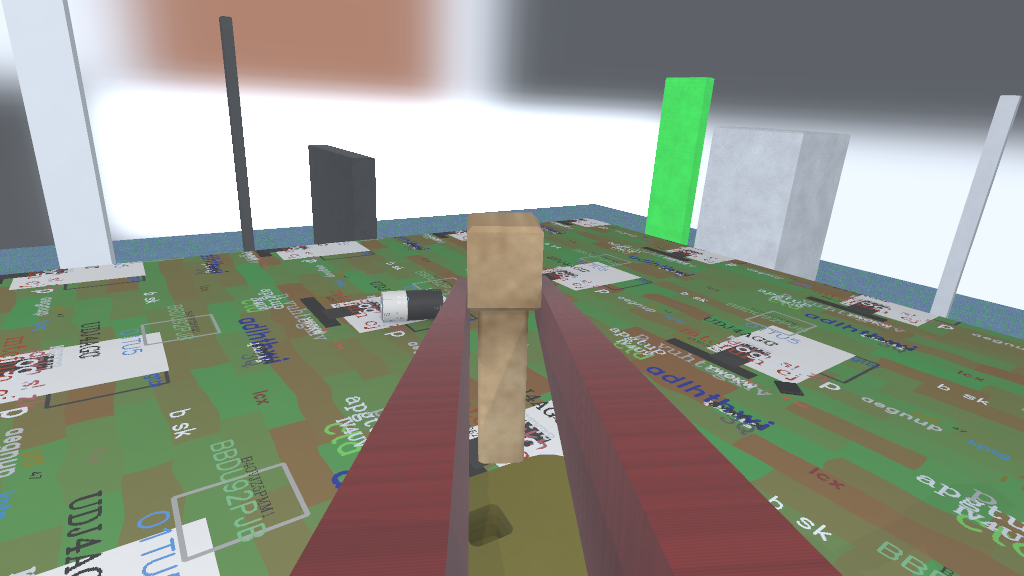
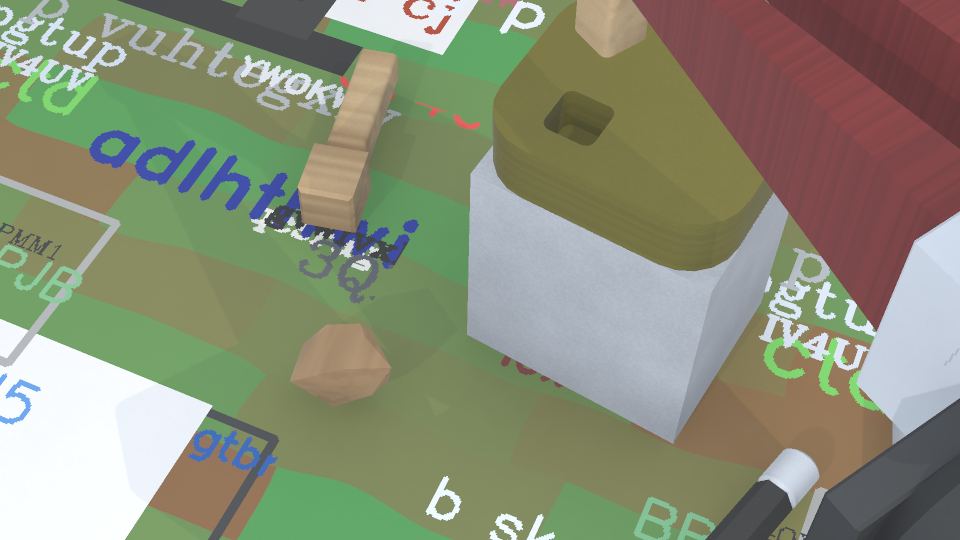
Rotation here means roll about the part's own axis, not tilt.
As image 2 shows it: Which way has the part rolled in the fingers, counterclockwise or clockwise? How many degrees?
0°
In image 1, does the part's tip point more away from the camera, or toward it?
away
